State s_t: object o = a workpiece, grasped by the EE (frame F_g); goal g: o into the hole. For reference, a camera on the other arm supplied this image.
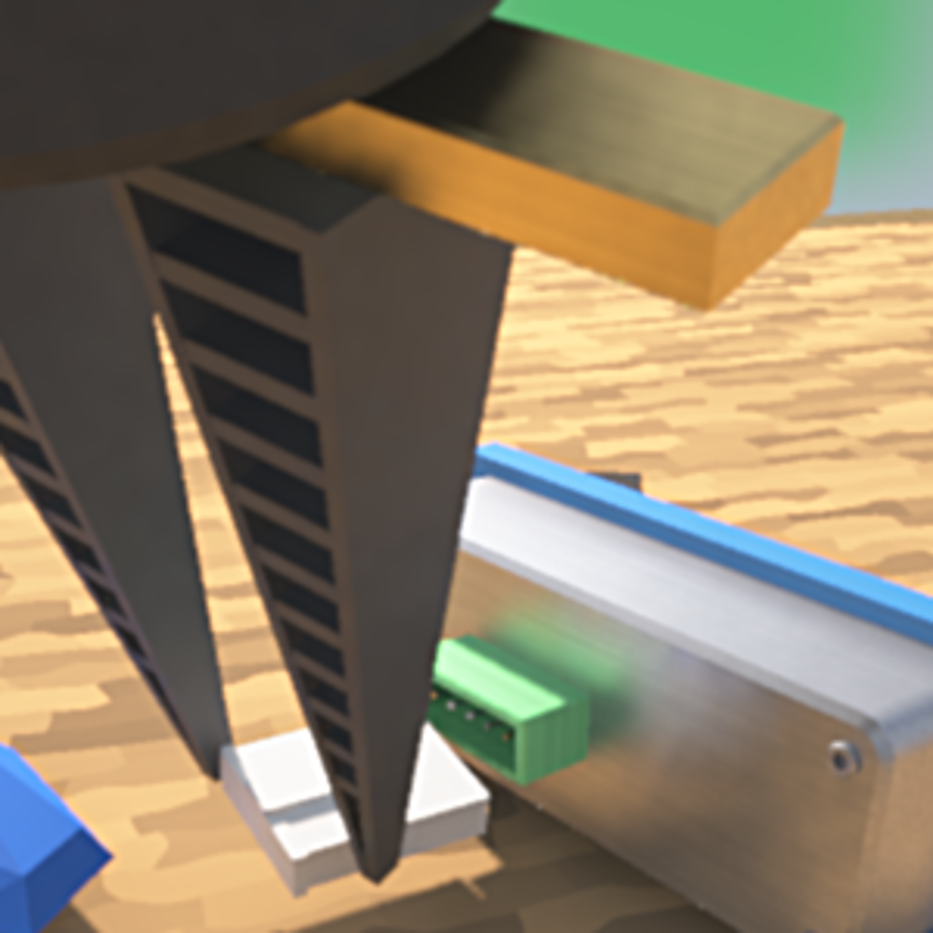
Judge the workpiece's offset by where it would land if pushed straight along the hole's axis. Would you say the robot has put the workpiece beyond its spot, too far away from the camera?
Yes
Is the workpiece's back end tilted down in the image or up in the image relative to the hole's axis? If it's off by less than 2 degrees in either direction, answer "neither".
up
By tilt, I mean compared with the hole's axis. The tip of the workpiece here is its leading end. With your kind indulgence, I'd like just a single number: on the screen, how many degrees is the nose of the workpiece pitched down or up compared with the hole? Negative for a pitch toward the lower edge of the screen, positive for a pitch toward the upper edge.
-4°
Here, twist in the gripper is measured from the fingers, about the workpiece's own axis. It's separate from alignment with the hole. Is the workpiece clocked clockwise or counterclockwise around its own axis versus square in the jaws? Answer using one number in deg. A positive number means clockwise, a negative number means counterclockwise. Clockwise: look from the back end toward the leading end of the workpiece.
-2
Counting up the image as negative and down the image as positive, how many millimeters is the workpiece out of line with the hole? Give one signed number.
+6 mm
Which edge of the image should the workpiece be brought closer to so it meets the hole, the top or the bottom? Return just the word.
top
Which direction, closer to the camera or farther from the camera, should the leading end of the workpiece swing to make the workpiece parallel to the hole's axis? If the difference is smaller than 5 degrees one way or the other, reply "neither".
farther
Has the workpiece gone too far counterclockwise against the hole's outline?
No
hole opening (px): [460, 718]
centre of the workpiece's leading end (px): [447, 765]
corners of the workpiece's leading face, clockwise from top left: [410, 701], [490, 795], [486, 832], [408, 738]
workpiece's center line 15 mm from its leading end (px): [354, 792]
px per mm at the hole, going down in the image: 7.0
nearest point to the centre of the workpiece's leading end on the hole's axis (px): [444, 725]
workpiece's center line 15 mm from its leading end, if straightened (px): [361, 798]
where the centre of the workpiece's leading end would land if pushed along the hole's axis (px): [463, 759]
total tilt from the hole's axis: 8 degrees
